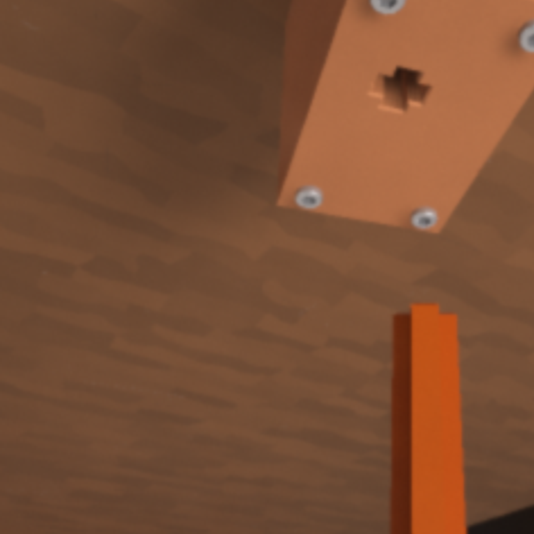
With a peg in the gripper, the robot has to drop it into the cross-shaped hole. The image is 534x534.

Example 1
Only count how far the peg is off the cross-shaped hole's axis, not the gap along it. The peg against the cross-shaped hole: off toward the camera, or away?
toward the camera
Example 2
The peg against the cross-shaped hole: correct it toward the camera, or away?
away
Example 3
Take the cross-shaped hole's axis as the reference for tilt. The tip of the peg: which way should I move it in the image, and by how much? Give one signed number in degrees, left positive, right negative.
2°
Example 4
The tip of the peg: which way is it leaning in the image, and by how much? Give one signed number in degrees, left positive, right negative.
-2°
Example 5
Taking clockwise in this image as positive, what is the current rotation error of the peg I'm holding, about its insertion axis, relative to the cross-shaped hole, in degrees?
-20°
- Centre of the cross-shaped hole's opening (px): [400, 90]
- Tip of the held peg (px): [424, 318]
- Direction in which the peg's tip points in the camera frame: [0.00, -0.84, 0.54]
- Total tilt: 4°
